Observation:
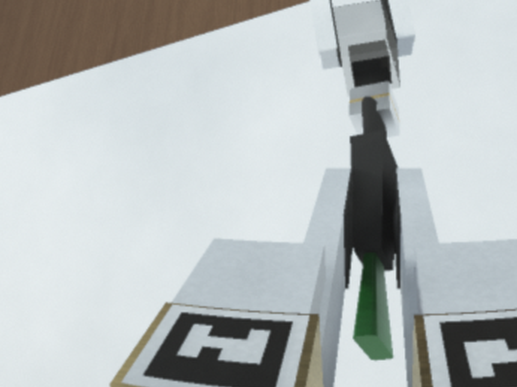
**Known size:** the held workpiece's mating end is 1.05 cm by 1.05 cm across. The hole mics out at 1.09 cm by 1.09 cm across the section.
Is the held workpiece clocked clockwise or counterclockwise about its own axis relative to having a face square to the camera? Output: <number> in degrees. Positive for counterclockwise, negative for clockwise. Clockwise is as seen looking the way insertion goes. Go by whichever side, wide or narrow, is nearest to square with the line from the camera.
15.5
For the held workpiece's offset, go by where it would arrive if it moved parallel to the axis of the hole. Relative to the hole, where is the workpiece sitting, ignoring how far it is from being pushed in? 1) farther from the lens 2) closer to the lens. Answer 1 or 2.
2
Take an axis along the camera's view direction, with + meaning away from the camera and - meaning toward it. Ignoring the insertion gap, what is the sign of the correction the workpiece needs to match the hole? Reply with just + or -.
+
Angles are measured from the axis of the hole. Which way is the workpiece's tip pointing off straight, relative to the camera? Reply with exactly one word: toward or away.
away
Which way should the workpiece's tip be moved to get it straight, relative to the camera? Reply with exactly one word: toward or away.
toward
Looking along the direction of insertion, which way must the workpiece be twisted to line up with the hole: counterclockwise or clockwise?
clockwise
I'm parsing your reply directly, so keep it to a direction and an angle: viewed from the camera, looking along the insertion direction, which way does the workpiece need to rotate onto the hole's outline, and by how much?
clockwise 10.6°
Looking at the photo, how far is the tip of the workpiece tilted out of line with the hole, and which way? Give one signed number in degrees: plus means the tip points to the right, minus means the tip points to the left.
9.2°
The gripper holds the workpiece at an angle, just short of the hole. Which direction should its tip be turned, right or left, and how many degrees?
Left, 9.2 degrees
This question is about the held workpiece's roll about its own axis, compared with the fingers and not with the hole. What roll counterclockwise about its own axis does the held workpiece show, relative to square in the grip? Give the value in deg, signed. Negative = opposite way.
14.8
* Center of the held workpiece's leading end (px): (374, 97)
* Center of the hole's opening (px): (372, 73)
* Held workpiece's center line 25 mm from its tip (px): (374, 171)
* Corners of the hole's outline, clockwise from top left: (351, 62), (389, 55), (392, 83), (355, 89)
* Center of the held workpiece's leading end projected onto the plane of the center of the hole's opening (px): (367, 66)
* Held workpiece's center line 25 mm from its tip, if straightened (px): (392, 171)
